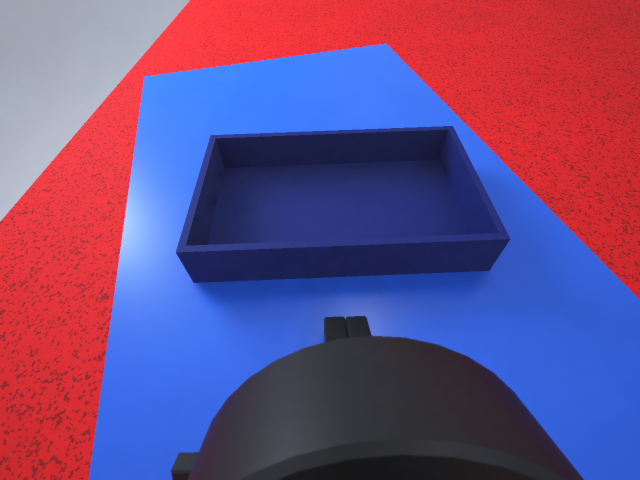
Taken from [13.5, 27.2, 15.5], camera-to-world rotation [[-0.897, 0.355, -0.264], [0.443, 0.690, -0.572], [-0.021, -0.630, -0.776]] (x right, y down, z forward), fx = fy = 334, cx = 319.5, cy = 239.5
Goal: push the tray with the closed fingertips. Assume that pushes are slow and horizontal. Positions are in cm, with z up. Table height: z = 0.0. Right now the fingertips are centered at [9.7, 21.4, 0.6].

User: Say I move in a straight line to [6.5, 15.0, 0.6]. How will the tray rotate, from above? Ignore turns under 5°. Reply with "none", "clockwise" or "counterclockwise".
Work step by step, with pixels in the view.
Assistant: The push goes from [345, 324] to [339, 215].
In the view, it goes mostly up.
The center of mass is at [336, 202].
The push's line passes through the center of mass.
Pushing up, through the center of mass, slides it with almost no turn.
Answer: none

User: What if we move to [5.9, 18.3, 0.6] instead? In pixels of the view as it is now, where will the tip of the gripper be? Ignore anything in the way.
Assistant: [377, 250]
